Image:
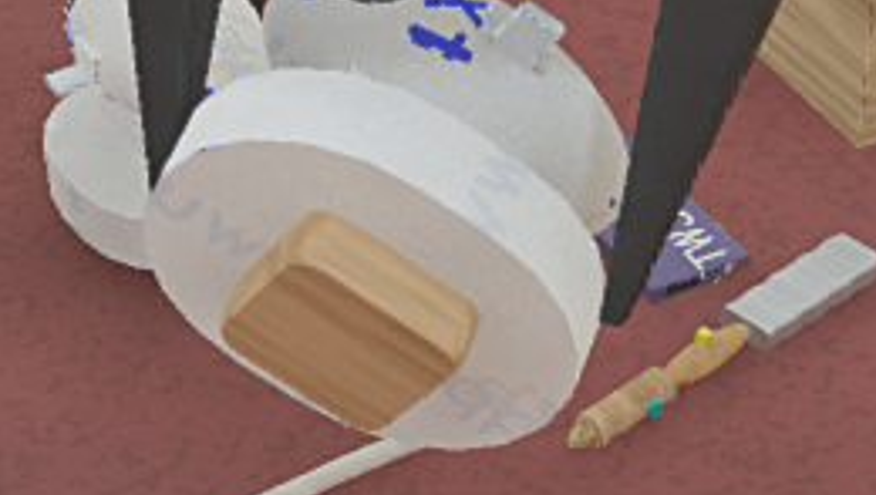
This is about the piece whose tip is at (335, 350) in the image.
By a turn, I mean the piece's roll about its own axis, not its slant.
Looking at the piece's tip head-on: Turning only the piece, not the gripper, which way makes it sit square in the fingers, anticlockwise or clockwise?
anticlockwise

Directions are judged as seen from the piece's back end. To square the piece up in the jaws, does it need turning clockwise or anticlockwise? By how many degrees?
clockwise, 31°

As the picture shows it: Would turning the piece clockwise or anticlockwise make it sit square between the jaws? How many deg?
anticlockwise, 31°
